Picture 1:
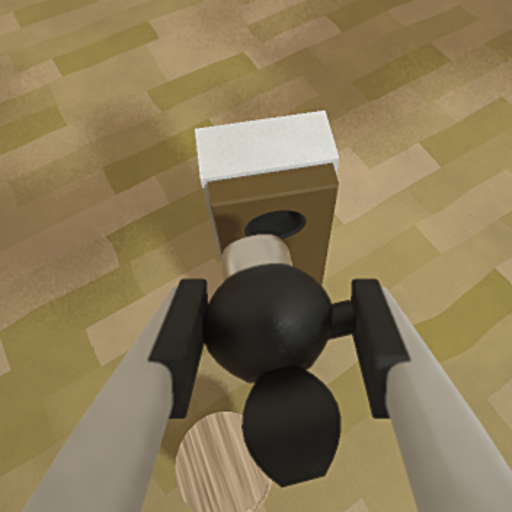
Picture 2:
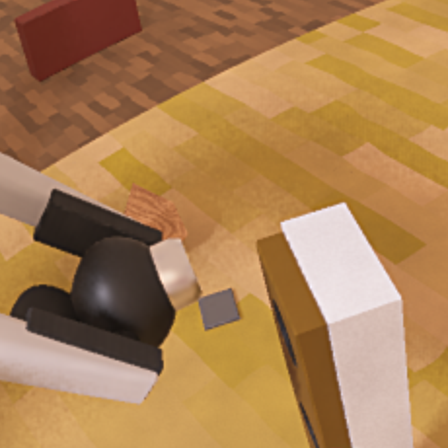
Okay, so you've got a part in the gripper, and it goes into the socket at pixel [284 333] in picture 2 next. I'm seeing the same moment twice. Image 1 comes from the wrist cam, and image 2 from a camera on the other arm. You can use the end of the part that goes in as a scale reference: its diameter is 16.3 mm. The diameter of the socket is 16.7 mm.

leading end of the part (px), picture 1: (252, 247)
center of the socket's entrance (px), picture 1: (275, 226)
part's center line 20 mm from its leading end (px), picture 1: (270, 332)
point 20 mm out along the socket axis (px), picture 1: (288, 291)
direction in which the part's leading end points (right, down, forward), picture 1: [-0.22, -0.84, 0.49]
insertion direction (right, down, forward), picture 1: [-0.18, -0.81, 0.56]
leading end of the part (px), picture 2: (191, 266)
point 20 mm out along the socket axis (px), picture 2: (210, 360)
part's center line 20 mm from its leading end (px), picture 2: (115, 301)
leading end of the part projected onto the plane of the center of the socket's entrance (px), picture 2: (259, 243)
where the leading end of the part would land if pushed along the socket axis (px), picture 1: (242, 187)
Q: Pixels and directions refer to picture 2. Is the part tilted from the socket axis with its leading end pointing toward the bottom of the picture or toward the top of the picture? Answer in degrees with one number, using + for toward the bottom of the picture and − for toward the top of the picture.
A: -5
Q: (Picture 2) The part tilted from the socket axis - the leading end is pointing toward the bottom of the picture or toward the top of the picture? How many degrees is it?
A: 5° up
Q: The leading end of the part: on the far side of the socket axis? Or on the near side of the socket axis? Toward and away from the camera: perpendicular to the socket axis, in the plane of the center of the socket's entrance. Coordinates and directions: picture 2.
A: near side
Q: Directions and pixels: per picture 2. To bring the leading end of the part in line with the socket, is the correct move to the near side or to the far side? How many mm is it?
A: 11 mm to the far side
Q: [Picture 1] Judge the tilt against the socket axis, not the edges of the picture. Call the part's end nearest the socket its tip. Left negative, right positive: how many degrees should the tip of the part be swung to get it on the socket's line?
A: 2°
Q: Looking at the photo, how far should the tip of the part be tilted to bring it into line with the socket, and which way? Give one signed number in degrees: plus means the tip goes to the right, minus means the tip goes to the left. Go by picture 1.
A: 2°
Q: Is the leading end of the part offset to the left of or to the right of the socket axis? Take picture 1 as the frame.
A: left
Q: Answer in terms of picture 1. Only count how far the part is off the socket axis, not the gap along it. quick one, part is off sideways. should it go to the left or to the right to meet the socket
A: to the right
